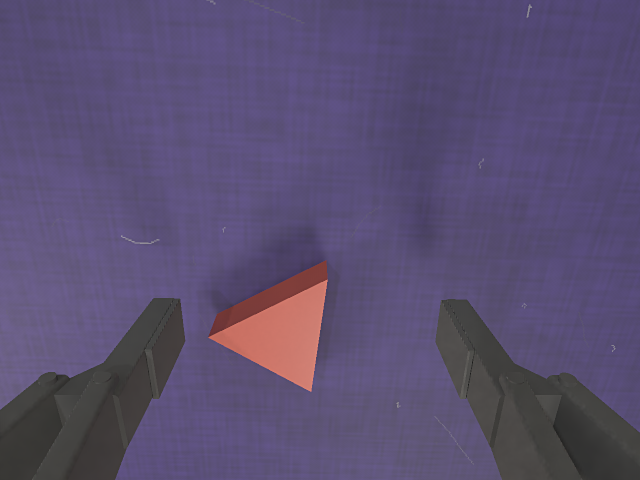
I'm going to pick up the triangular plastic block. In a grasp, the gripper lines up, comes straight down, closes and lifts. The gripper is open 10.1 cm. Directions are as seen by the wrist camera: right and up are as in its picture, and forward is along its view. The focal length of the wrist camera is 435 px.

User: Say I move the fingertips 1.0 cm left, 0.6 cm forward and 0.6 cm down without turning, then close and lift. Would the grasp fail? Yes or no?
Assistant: Yes

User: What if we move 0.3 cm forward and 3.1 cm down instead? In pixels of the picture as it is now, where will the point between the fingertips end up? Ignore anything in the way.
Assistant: [311, 396]

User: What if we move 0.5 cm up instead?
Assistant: [310, 308]
